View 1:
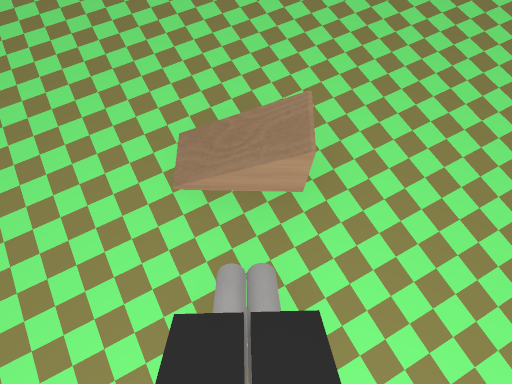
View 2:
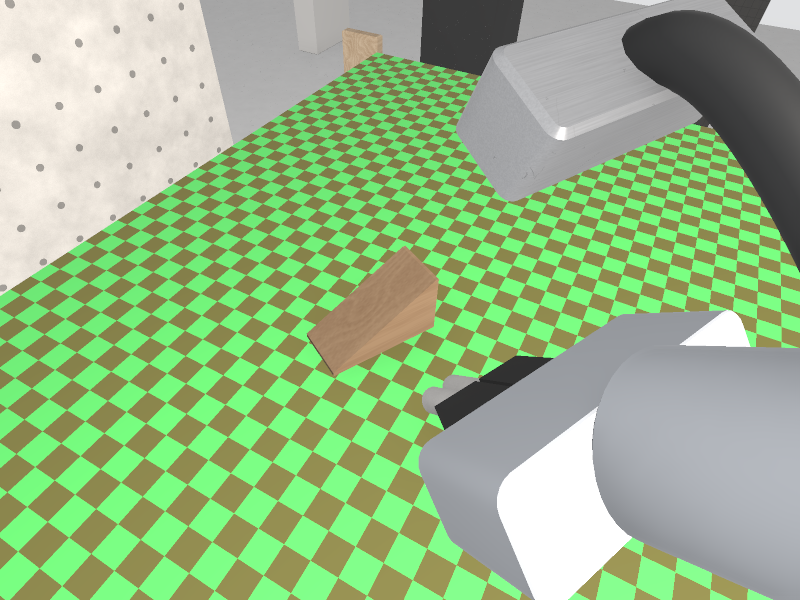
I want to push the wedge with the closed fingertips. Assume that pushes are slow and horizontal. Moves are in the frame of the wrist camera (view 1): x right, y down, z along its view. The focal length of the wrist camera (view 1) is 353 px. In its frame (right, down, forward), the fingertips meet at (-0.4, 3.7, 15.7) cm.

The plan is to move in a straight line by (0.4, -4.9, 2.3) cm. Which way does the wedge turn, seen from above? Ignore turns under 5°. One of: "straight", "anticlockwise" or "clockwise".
straight

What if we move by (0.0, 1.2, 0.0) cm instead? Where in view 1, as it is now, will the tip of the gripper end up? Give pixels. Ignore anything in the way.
(246, 302)

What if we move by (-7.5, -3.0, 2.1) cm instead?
(99, 205)

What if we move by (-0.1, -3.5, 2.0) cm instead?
(245, 197)

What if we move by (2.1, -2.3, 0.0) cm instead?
(294, 223)

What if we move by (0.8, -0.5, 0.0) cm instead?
(264, 263)
